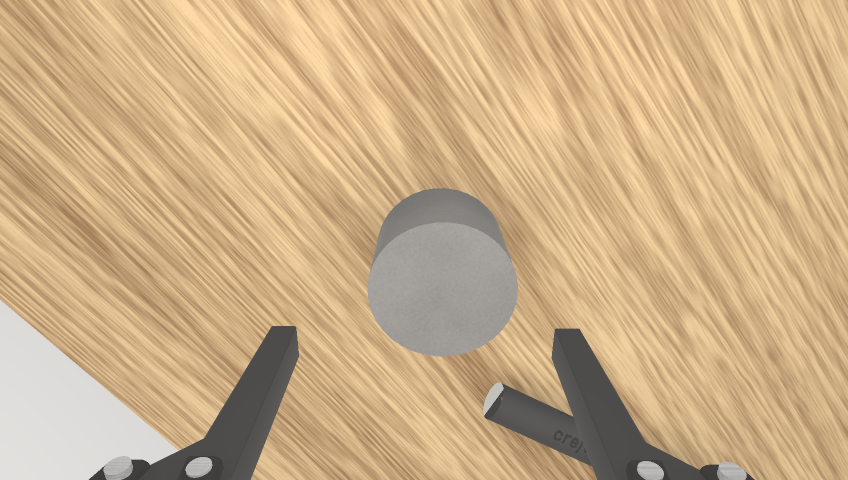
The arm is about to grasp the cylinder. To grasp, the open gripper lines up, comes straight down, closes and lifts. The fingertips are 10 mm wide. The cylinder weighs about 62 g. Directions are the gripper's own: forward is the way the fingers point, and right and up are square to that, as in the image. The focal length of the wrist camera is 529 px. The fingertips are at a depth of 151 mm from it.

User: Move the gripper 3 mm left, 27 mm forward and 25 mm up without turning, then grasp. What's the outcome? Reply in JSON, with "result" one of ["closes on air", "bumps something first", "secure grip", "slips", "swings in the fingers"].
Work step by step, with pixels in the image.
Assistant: Open fingertips: (301, 227) and (533, 229)
Their height above the table: 33 mm
Way in: clear.
The fingers overlap it by 4 mm from their tips.
They meet a corner or a slope.
That's too steep for friction to hold.
Answer: {"result": "slips"}

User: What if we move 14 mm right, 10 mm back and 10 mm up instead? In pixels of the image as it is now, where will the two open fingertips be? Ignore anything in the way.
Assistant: (338, 330) and (618, 332)

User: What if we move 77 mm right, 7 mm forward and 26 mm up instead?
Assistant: (569, 250) and (832, 252)

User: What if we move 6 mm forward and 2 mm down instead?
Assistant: (303, 337) and (547, 339)

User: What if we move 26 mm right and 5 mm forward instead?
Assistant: (389, 333) and (638, 335)
